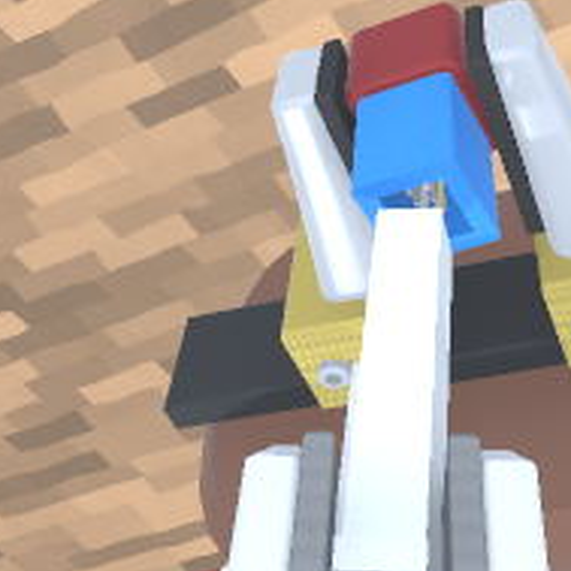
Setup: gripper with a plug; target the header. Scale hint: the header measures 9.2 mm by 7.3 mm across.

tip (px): (415, 230)
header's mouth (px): (427, 215)
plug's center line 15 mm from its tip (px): (405, 385)
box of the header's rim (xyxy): [378, 179, 474, 249]
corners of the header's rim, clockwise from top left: (378, 198), (441, 179), (474, 231), (413, 249)
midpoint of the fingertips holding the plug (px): (390, 488)
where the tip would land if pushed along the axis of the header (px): (415, 209)

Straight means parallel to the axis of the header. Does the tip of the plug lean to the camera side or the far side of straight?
It leans to the camera side, by 5.5°.

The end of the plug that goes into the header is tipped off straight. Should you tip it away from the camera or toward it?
away

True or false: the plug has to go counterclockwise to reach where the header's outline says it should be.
True.

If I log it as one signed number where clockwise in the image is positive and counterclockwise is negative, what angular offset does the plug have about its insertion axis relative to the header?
14.6°

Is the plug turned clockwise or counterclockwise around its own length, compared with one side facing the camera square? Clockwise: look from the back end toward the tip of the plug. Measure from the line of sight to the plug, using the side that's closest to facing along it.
counterclockwise
